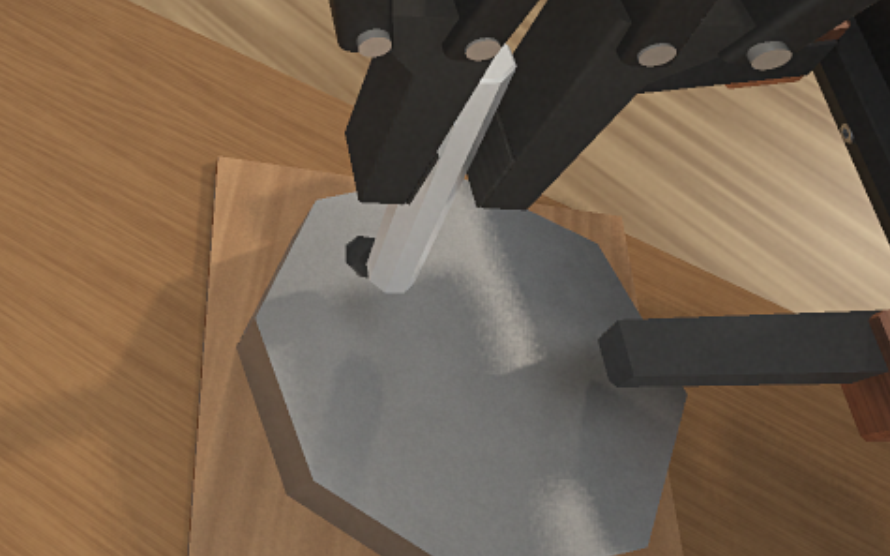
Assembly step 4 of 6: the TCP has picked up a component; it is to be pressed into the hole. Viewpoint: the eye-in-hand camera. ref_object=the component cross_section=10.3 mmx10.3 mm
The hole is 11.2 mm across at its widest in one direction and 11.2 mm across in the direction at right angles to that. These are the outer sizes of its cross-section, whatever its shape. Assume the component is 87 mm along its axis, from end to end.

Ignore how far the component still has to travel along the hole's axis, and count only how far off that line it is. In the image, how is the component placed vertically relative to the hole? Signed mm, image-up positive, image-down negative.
-9 mm
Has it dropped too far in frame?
Yes
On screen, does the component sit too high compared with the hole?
No
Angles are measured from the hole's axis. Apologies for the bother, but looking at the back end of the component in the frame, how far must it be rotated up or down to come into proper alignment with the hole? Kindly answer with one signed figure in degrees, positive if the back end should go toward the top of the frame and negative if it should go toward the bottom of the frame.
-5.3°
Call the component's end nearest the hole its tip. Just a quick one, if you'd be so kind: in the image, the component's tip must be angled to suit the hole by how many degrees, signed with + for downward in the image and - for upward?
-5.3°
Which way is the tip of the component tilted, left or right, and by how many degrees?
Right, 7.2 degrees
